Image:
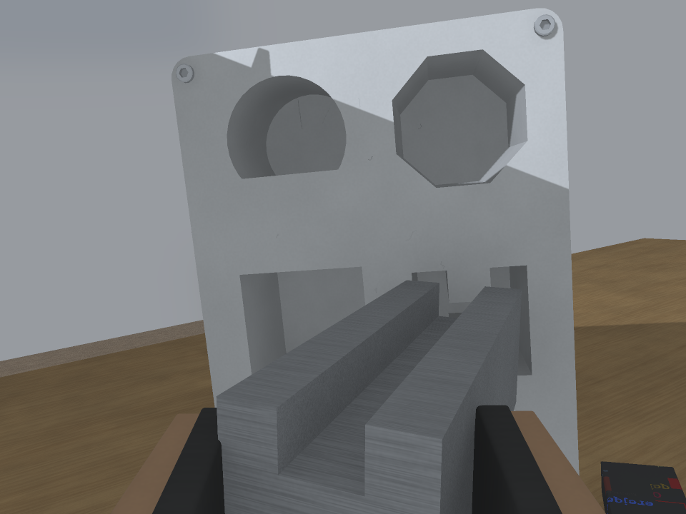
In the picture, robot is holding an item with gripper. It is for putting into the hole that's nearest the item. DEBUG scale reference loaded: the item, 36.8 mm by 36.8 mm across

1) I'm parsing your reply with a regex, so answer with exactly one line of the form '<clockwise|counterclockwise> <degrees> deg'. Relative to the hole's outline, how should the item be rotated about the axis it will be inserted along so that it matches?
counterclockwise 5 deg

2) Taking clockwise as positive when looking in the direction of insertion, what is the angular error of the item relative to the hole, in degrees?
5°

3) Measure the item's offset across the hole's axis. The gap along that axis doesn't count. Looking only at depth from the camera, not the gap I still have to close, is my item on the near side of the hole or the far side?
It's on the far side.

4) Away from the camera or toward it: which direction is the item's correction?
Toward the camera.

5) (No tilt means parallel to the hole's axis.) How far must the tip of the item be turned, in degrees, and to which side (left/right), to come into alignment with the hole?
14 degrees, left

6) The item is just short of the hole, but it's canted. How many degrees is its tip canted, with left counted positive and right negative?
-14°

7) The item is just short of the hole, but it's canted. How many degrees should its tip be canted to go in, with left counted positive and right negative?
+14°

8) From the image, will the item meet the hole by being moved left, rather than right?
No
